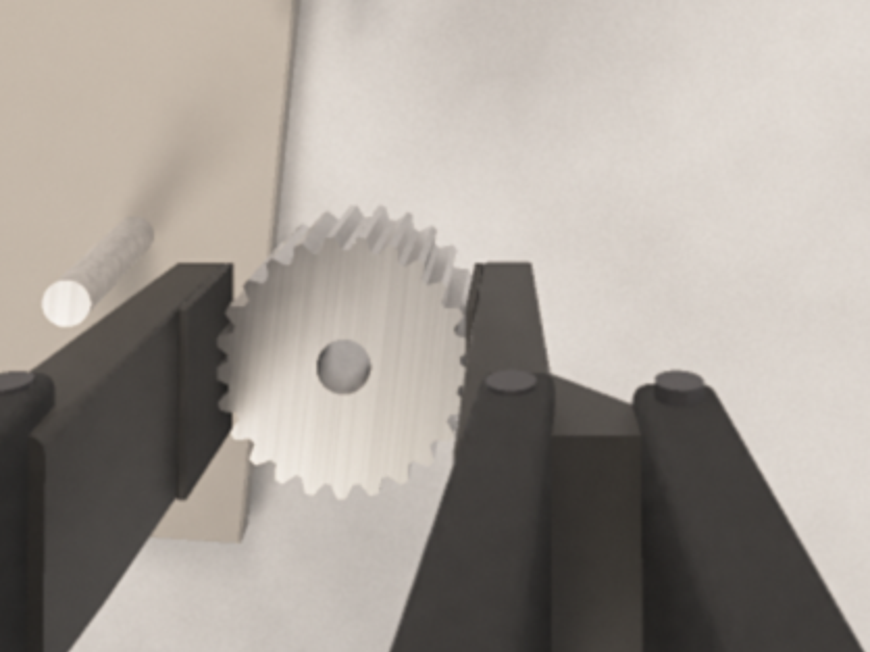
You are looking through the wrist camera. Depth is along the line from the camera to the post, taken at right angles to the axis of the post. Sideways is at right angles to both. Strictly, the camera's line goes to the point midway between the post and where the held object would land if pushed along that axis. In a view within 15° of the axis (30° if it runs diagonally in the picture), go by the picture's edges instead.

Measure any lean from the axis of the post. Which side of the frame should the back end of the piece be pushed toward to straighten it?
Right
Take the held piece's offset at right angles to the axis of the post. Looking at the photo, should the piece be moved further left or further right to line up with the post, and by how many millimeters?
Further left, 38.2 mm
